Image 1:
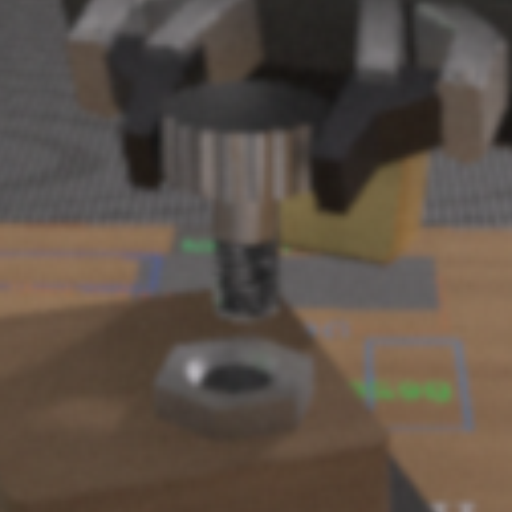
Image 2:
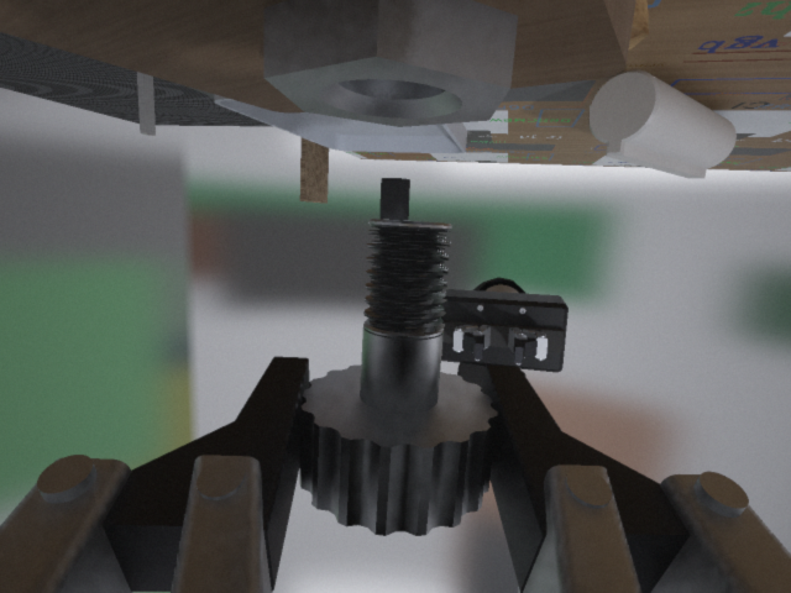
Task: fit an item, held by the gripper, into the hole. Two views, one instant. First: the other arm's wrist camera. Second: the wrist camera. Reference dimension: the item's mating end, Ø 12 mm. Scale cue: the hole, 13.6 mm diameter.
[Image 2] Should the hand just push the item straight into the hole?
Not yet. Move the item 0.0035 m left and 0.0032 m toward the camera. Then slide it straight in.
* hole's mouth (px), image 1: (234, 370)
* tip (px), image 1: (247, 309)
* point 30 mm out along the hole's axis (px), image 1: (232, 218)
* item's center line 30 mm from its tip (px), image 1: (245, 148)
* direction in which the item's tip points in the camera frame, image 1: [-0.03, 0.89, 0.46]
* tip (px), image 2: (410, 221)
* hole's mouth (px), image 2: (391, 101)
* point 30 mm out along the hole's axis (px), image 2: (378, 334)
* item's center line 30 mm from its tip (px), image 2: (397, 422)
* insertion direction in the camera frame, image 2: [0.06, -0.98, -0.19]
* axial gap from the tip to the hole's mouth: 0.0144 m
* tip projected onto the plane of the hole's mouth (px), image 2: (417, 110)
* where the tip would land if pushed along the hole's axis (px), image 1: (248, 381)
